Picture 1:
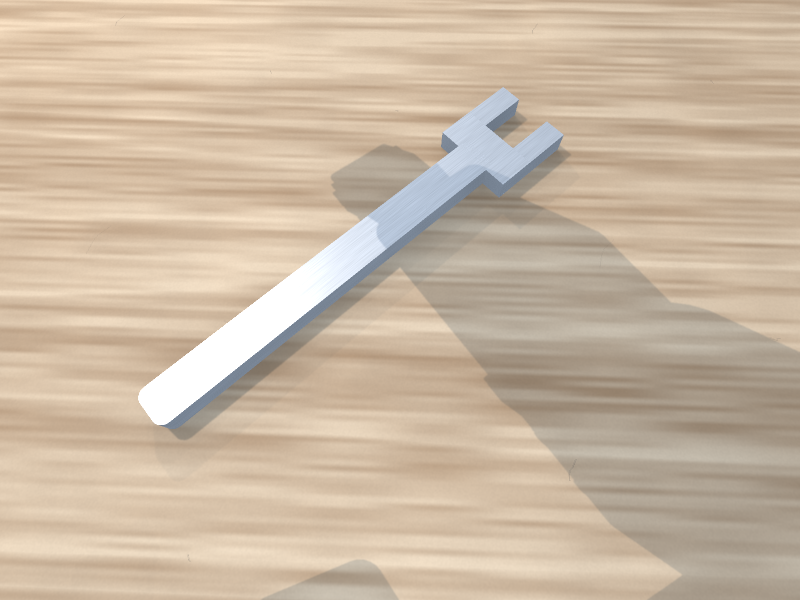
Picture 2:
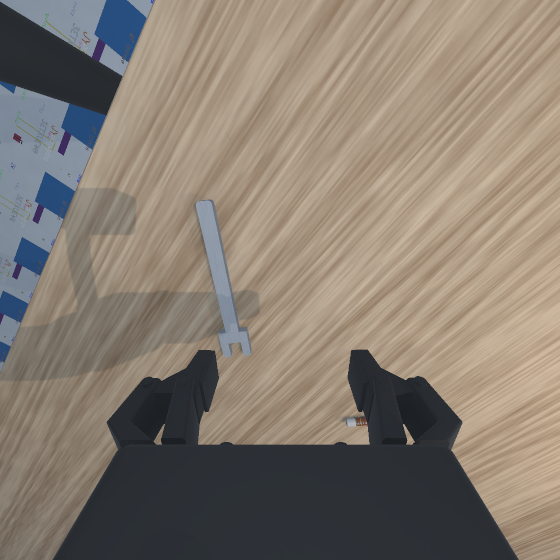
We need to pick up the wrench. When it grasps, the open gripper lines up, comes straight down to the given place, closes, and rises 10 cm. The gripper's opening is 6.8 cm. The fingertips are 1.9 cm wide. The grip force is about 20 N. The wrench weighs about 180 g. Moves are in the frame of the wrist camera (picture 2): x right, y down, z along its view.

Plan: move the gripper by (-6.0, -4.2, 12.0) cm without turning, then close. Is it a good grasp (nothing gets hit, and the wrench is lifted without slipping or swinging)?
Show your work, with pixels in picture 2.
Open fingertips: (187, 281) and (255, 280)
Their height above the table: 0.5 cm
Way in: clear.
The fingers overlap it by 0.4 cm from their tips.
Width at the pads: 1.5 cm
Once gripped, the pads press on it head-on.
Weight: about 180 g
Center of mass: (224, 294), 1.5 cm horizontally from the middle of where it's gripped
The pads can hold that.
Answer: Yes.

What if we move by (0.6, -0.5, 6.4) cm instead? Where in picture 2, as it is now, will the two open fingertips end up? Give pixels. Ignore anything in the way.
(246, 330) and (333, 329)

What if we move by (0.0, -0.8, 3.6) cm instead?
(231, 334) and (333, 333)
